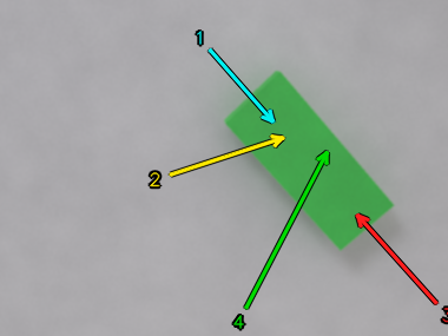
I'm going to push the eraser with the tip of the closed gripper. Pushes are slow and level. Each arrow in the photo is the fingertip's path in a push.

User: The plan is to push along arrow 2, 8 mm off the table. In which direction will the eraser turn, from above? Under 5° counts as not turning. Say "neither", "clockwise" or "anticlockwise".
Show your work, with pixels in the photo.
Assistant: The push goes from [171, 174] to [282, 138].
In the photo, it goes mostly right.
The center of mass is at [308, 162].
The push's line passes above the center of mass.
Pushing right, above the center of mass, turns it clockwise.
Answer: clockwise
